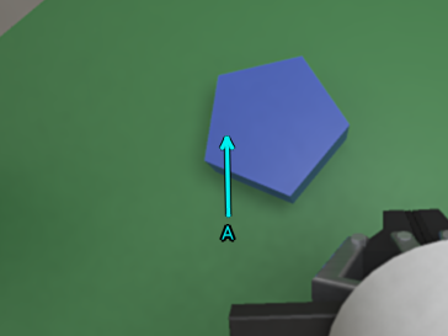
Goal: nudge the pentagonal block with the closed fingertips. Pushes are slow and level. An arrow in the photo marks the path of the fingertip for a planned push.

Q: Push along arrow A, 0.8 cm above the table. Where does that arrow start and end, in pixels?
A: From (228, 215) to (226, 138)

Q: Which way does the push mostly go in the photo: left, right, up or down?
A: up

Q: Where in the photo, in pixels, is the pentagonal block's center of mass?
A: (275, 127)

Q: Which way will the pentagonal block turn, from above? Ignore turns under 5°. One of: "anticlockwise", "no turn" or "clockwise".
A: clockwise
